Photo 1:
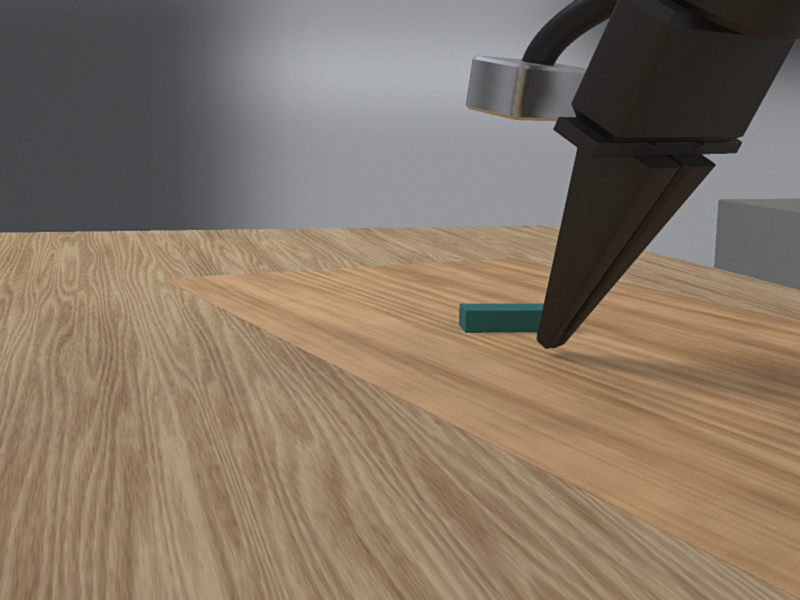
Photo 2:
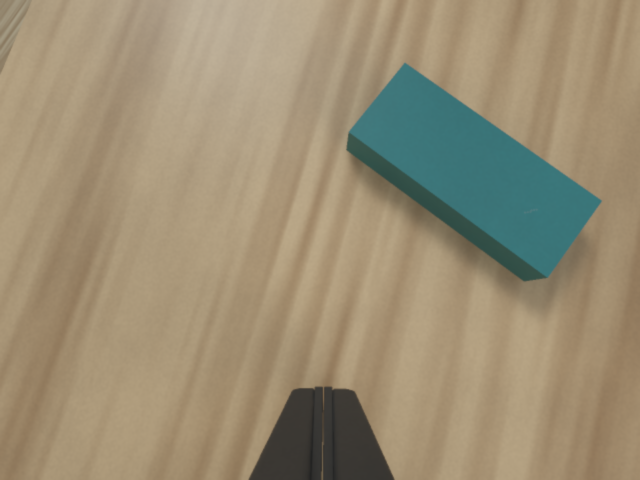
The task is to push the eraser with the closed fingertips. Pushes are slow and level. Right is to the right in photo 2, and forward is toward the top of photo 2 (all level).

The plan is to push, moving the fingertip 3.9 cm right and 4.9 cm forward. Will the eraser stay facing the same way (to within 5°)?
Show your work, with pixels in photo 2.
The push goes from [323, 400] to [499, 170].
In photo 2, it goes mostly up.
The center of mass is at [465, 173].
The push's line passes right of the center of mass.
Pushing up, right of the center of mass, turns it counterclockwise.
Answer: No.

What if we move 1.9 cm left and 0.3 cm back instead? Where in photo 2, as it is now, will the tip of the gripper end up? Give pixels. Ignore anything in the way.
[230, 417]
